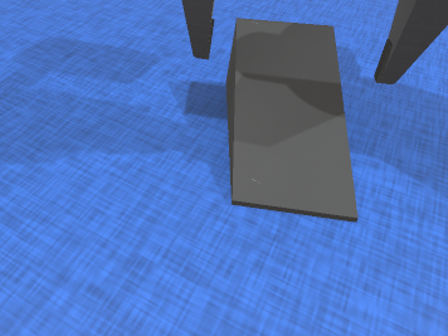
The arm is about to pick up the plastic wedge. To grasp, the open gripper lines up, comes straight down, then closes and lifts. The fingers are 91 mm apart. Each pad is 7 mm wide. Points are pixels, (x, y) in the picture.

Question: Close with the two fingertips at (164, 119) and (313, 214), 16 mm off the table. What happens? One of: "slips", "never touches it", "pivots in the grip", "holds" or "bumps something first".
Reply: never touches it
